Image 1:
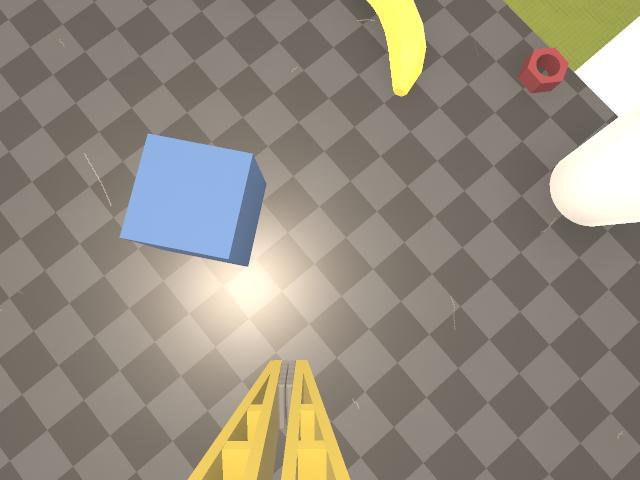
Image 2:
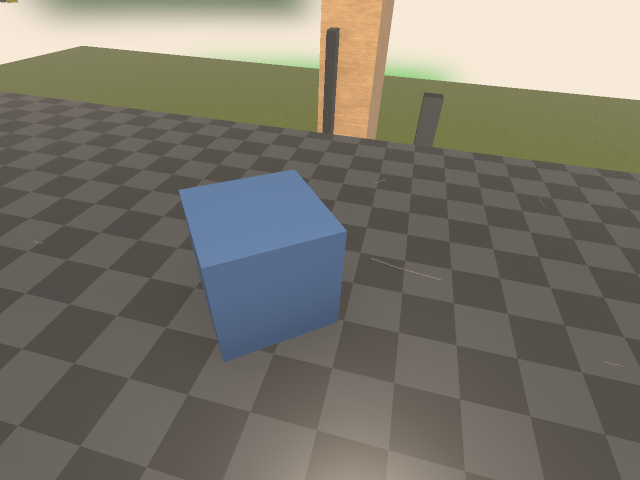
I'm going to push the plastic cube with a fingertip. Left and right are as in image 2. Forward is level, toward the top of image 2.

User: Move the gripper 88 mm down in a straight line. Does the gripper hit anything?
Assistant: No.
